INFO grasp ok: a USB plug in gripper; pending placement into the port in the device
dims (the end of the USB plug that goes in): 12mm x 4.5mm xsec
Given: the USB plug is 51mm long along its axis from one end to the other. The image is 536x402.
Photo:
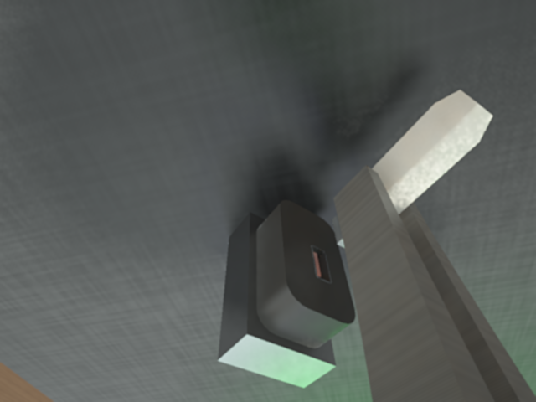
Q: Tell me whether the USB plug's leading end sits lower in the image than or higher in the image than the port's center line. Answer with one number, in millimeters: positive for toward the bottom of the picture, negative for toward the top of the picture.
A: -2.7

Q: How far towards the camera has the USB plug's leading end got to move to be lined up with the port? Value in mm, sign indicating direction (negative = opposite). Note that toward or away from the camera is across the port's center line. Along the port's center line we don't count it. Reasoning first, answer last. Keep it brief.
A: Tip at (339, 234), port at (321, 263)
Gap along the axis ≈ 8.1 mm
Pushed straight in, it lands at (323, 249)
Its miss has a component of 10.9 px further from the camera
Scale that way ≈ 1.56 px/mm
Offset = 10.9 / 1.56 = 7.0 mm
So: +7.0

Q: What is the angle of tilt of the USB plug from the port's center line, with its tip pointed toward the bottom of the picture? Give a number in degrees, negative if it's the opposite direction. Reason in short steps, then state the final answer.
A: Tip at (339, 234)
50 mm back along its center line: (470, 107)
If it were straight, that would be at (473, 109)
The difference has a component of 3.6 px toward the top of the picture
At about 4.16 px/mm, that's 3.6 / 4.16 = 0.9 mm
Its tail end leans asin(0.9 / 50) = 1° that way, so its tip points toward the bottom of the picture
So: +1
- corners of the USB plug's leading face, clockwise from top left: (331, 219), (341, 225), (348, 250), (336, 244)
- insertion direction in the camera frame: [-0.56, 0.66, 0.49]
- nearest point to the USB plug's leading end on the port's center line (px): (338, 248)
